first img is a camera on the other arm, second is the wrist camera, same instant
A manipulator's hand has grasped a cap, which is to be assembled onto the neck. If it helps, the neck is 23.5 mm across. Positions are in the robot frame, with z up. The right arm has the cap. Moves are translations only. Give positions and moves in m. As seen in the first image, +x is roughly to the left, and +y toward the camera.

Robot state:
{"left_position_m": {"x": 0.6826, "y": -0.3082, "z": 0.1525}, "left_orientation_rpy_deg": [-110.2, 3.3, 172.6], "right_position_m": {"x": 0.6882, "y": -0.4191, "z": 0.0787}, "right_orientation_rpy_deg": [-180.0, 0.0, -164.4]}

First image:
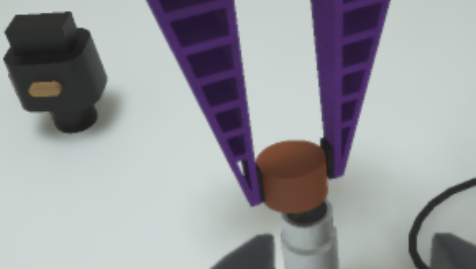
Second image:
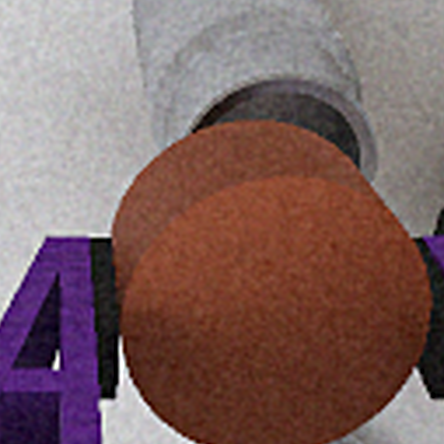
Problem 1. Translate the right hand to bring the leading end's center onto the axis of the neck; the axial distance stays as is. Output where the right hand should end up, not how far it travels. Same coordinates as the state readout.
{"x": 0.6835, "y": -0.4232, "z": 0.0787}
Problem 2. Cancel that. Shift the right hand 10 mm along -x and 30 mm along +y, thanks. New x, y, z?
{"x": 0.6782, "y": -0.3891, "z": 0.0787}
